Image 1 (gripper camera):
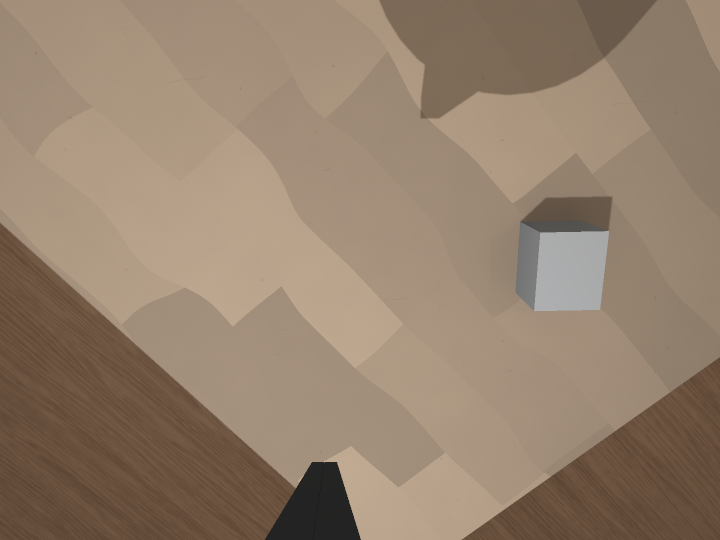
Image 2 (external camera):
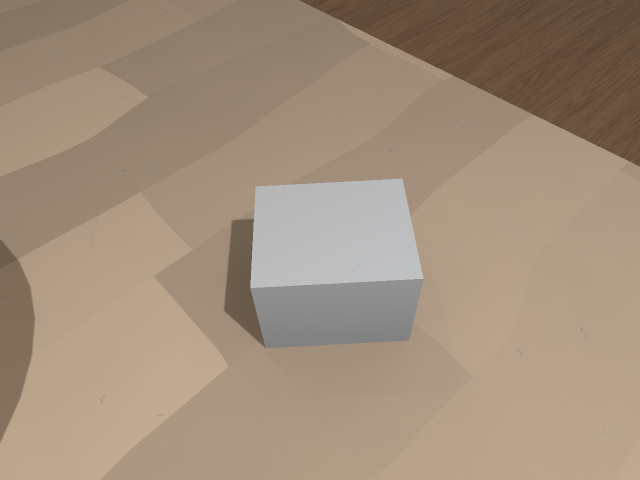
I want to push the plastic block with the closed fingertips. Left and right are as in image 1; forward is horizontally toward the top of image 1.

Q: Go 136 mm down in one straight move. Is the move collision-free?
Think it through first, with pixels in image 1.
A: Path of the gripper's tip: (324, 471) to (340, 312)
Height above the table: 212 mm to 77 mm
Nothing is in the way.
Answer: Yes.
